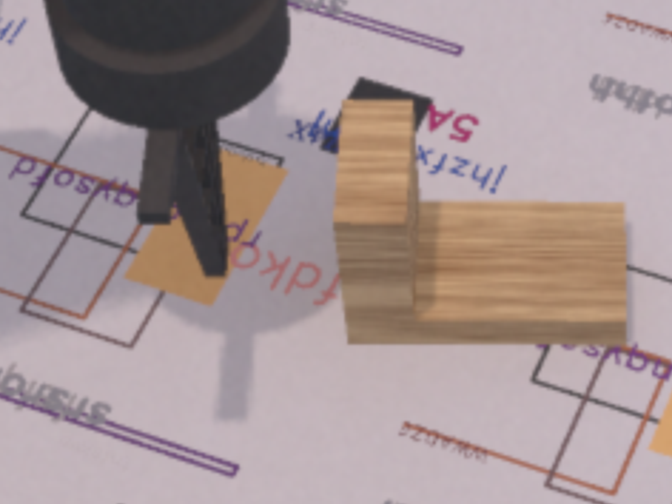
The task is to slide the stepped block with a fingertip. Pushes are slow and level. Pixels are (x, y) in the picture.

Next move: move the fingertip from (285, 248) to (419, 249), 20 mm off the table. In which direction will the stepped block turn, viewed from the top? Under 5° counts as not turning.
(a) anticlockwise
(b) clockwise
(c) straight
c
